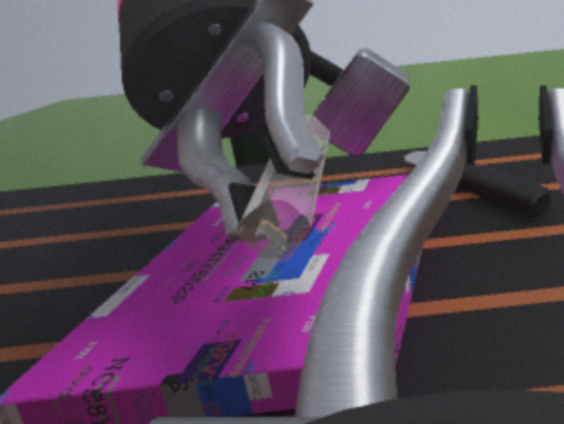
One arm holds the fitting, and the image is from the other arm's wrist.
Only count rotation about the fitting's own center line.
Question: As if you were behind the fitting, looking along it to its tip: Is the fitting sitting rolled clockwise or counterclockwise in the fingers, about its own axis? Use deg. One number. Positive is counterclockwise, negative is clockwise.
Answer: +16
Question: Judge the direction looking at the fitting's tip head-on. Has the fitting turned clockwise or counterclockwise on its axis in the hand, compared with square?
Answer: clockwise
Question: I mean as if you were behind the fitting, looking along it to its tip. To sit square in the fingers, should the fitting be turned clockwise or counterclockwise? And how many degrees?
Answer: 16° clockwise
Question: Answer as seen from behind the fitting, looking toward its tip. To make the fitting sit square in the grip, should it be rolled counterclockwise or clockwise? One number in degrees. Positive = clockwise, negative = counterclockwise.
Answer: +16
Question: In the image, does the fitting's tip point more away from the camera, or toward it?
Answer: toward
